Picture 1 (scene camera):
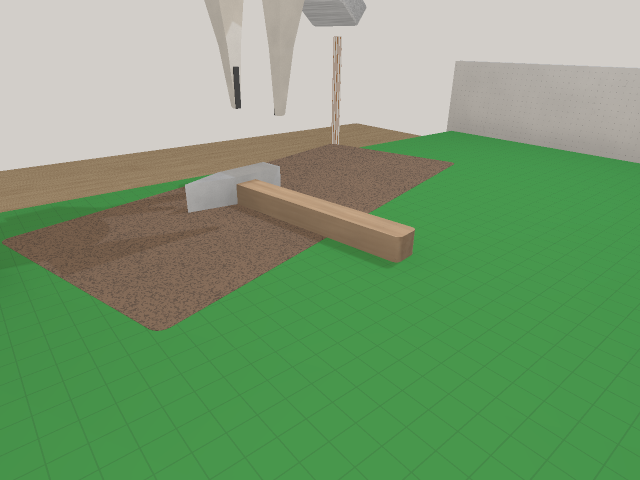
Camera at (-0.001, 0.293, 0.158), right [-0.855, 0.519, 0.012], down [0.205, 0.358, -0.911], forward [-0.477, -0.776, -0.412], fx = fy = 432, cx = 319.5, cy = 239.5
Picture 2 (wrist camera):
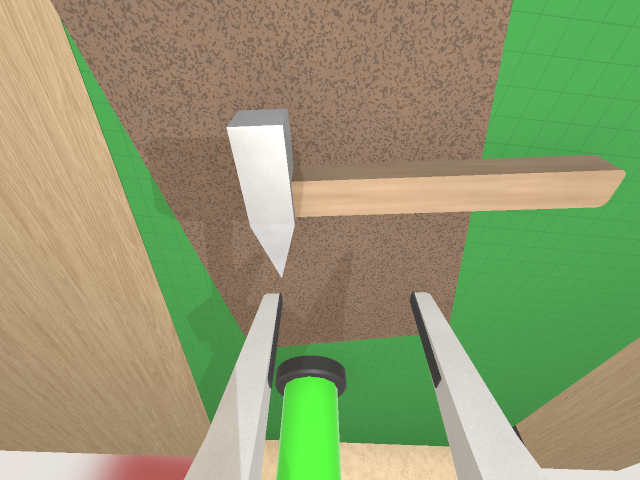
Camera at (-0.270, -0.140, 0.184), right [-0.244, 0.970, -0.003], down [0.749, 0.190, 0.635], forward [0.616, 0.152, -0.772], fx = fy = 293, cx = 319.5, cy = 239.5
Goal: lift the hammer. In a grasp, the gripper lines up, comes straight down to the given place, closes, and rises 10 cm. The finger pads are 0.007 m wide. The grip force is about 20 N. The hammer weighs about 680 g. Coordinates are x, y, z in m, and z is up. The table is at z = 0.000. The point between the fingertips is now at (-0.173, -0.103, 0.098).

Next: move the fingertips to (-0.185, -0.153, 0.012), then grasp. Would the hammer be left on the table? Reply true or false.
false
